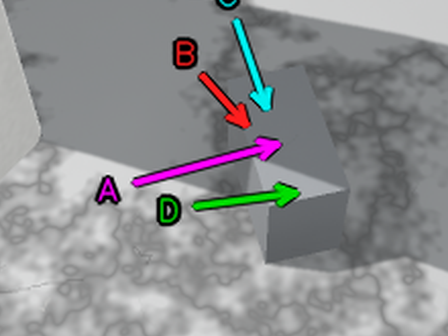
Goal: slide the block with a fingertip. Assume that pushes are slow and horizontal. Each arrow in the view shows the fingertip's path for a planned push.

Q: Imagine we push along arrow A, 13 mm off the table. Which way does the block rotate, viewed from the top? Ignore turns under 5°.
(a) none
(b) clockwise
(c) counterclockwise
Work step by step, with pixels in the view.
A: The push goes from (135, 182) to (276, 144).
In the view, it goes mostly right.
The center of mass is at (284, 165). Projected to the push's height, it's at (283, 169).
The push's line passes above the center of mass.
Pushing right, above the center of mass, turns it clockwise.
Answer: b
